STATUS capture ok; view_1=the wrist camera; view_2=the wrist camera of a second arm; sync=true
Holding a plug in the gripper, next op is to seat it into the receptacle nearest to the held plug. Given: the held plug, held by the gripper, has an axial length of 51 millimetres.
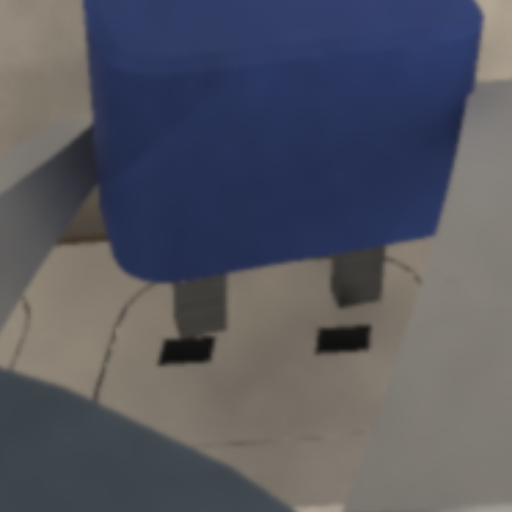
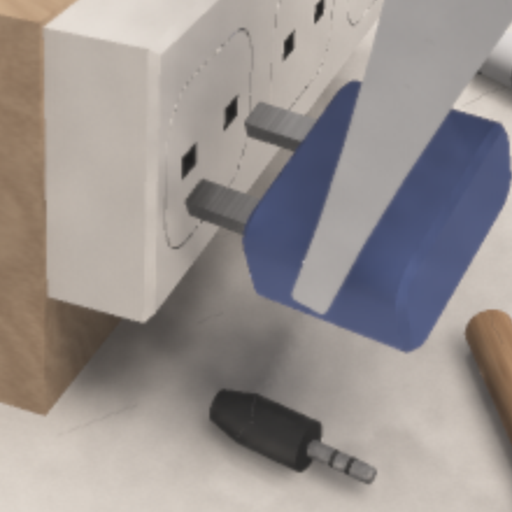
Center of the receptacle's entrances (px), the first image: [265, 345]
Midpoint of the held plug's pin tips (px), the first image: [279, 312]
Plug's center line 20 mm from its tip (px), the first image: [282, 201]
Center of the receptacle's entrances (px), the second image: [210, 136]
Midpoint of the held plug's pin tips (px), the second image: [223, 156]
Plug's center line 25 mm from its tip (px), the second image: [334, 194]
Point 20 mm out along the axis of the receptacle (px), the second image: [306, 157]
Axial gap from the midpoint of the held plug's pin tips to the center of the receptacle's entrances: 3.7 mm
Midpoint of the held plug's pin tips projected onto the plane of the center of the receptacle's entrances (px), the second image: [205, 152]
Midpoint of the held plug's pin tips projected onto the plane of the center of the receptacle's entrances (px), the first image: [284, 331]
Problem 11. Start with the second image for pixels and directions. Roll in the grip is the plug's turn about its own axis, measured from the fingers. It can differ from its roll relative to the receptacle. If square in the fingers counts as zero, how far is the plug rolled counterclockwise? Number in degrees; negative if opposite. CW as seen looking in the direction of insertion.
22
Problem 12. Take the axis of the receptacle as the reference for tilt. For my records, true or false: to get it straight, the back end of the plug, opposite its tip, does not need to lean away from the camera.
False
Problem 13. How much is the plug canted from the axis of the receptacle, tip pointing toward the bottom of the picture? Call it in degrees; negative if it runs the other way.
-5
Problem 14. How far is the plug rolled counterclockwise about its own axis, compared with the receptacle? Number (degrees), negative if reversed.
22
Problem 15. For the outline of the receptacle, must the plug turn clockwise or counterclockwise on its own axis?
Clockwise
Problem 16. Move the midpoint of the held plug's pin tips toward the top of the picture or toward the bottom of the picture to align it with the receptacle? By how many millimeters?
3.3 mm up
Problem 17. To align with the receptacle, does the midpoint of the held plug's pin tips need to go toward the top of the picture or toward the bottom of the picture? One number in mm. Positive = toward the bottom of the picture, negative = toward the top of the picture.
-3.3
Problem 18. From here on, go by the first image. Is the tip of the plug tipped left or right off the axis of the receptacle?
Left
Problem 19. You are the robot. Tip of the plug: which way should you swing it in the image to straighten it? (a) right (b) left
a
